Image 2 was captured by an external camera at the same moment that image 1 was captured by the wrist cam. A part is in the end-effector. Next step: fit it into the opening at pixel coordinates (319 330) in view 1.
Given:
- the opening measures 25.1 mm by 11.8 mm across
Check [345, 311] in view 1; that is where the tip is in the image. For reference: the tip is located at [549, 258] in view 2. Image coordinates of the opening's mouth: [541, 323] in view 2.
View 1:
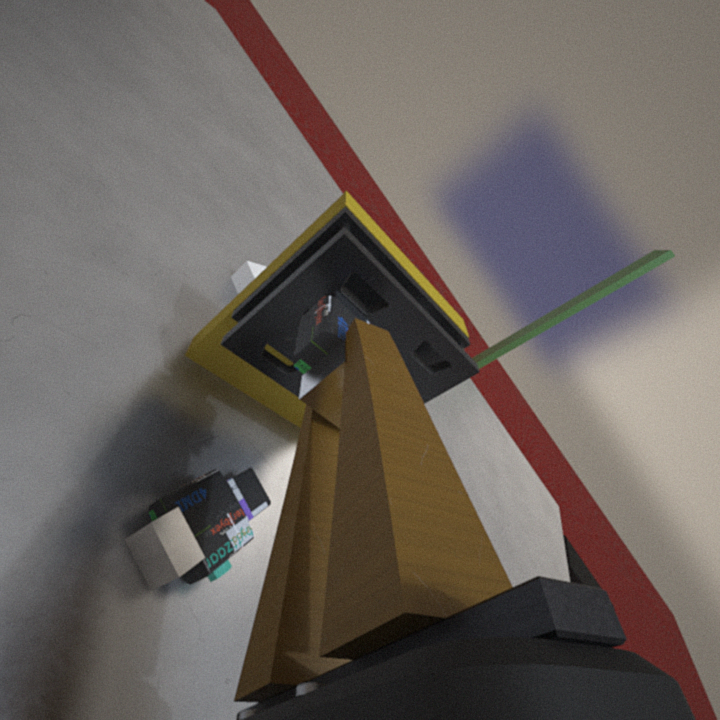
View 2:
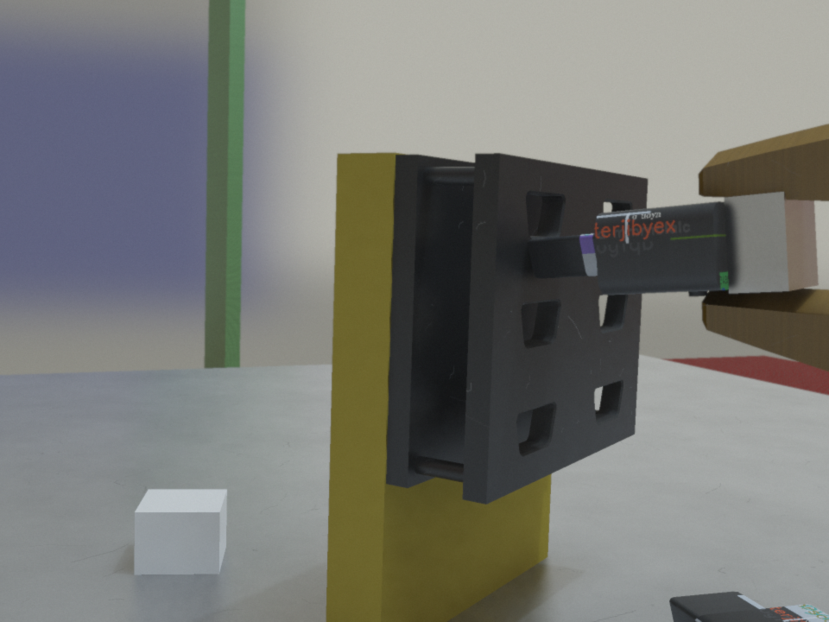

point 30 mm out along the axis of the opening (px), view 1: [315, 369]
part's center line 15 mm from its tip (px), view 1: [346, 326]
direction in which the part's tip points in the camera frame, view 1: [-0.04, -0.56, 0.83]
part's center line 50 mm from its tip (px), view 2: [726, 245]
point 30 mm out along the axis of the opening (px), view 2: [644, 332]
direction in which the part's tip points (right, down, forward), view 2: [-0.80, 0.03, 0.60]
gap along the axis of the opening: 0.15 cm
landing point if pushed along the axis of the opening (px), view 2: [544, 257]
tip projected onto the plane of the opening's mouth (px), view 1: [345, 310]

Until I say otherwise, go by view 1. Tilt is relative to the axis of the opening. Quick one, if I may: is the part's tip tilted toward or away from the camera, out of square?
Away

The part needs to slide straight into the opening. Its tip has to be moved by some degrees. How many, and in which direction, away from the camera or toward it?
7 degrees, toward the camera.

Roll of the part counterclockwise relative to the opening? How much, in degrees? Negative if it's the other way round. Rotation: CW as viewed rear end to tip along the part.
1

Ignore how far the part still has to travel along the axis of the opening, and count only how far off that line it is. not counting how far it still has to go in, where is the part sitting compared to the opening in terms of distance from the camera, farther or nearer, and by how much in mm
nearer, 13.6 mm

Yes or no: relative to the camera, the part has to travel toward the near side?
No

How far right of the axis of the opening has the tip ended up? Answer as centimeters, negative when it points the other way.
1.25

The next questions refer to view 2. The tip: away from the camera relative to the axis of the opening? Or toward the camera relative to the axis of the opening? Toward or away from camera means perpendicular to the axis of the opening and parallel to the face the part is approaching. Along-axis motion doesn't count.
toward
